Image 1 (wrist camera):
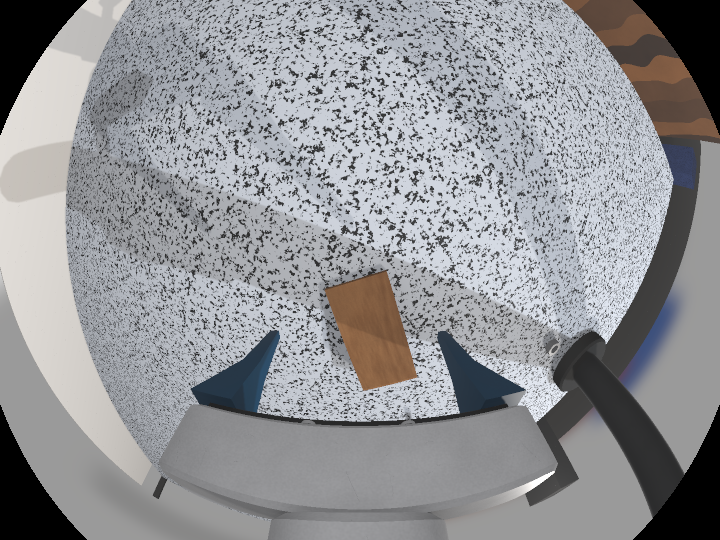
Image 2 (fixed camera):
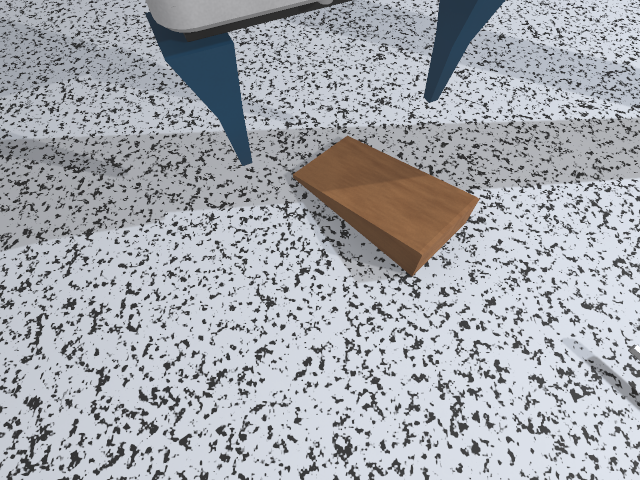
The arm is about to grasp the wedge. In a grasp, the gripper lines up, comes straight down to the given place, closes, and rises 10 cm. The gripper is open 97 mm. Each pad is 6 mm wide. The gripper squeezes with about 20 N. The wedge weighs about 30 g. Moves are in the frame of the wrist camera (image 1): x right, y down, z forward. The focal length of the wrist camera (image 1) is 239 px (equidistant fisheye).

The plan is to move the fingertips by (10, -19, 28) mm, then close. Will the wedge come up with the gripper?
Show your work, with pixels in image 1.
Open fingertips: (304, 297) and (439, 297)
Their height above the table: 6 mm
Way in: clear.
The fingers overlap it by 3 mm from their tips.
They meet a corner or a slope.
That's too steep for friction to hold.
Answer: No
